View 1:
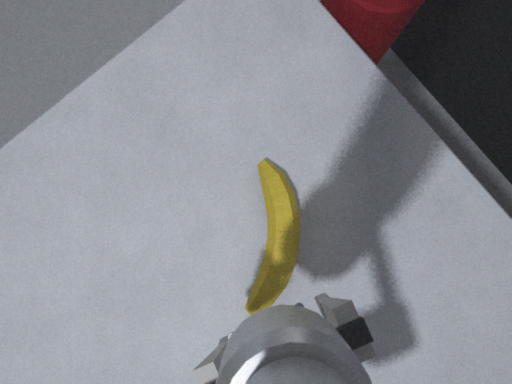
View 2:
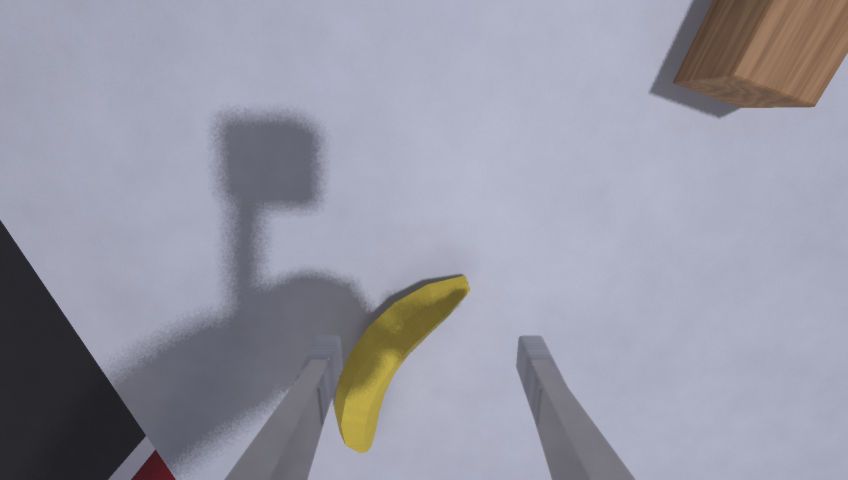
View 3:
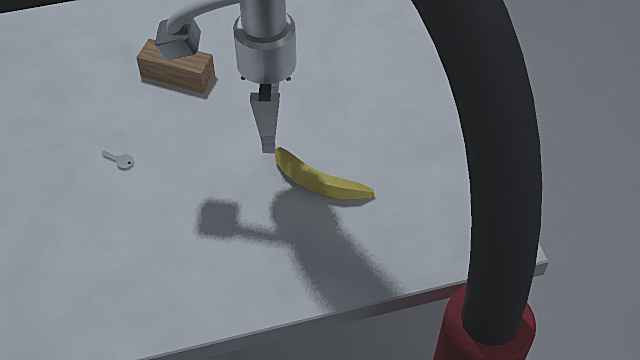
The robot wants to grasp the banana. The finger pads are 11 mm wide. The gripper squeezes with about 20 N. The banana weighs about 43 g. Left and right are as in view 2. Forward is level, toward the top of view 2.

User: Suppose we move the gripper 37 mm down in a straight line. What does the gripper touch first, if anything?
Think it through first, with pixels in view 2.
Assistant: Path of the gripper's tip: (429, 351) to (429, 301)
Height above the table: 70 mm to 33 mm
Nothing is in the way.
Answer: Nothing
